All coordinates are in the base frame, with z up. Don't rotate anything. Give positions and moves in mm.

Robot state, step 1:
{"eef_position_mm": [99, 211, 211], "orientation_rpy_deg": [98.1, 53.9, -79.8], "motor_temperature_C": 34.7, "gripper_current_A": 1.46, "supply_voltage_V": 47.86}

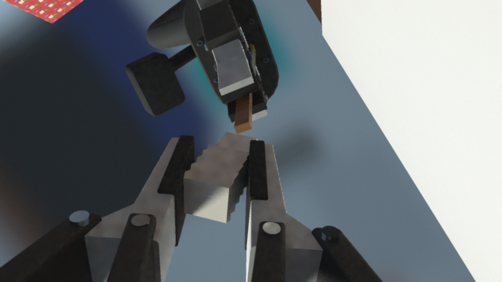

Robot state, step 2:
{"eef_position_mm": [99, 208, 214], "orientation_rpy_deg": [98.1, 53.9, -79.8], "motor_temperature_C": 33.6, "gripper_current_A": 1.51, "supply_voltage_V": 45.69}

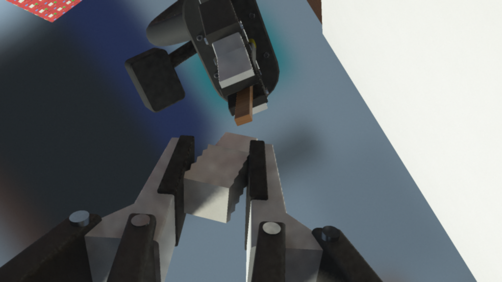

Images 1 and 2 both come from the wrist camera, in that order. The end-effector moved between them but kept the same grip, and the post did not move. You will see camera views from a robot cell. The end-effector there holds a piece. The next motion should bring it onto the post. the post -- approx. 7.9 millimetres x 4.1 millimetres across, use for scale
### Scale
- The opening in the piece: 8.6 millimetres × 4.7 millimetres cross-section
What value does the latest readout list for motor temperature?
33.6 C
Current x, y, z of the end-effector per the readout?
[99, 208, 214]
